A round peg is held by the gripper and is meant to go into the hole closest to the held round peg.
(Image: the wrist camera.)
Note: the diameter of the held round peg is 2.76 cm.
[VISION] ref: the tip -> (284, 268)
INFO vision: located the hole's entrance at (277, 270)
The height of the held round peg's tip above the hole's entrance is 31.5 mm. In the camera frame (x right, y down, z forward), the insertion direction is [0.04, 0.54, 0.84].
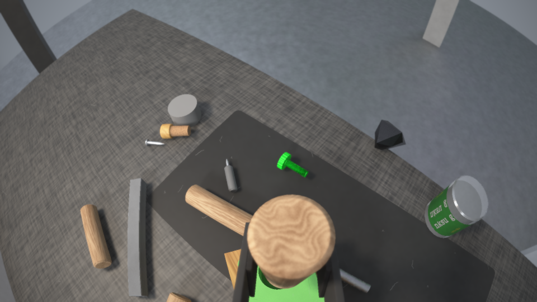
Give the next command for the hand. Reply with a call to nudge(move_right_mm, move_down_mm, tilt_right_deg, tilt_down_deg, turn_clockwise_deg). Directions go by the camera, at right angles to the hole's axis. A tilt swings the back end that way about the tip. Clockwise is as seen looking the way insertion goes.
nudge(-4.8, -1.5, 0, 0, 0)
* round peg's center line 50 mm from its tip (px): (287, 256)
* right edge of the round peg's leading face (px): (303, 267)
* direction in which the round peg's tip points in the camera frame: [0.04, 0.54, 0.84]
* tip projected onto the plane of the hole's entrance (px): (283, 272)
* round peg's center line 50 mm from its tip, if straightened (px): (287, 256)
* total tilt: 0°
